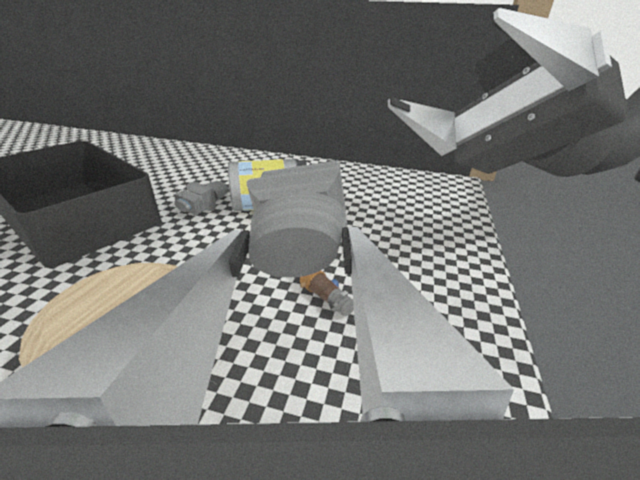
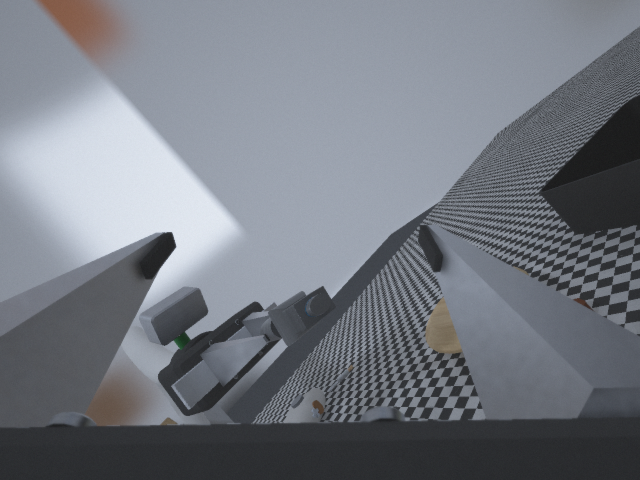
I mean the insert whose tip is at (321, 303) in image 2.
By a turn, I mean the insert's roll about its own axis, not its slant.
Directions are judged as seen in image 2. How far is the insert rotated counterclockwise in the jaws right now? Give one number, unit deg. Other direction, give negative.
-7
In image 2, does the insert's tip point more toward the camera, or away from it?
toward
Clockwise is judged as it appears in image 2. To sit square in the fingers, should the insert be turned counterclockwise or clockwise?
counterclockwise
